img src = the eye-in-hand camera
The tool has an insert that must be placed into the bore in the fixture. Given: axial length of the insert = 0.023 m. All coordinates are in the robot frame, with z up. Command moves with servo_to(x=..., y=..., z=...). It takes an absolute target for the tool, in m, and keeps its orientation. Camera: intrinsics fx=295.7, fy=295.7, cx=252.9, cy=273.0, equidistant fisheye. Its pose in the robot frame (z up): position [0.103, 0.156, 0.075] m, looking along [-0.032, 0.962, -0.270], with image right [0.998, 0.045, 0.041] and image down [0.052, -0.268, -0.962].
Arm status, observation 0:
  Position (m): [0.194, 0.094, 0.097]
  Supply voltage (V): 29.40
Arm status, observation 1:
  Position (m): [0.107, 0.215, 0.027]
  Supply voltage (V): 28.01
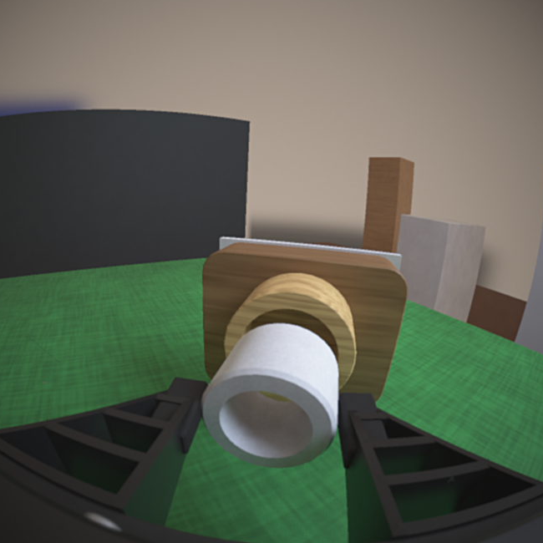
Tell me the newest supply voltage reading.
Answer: 28.01 V
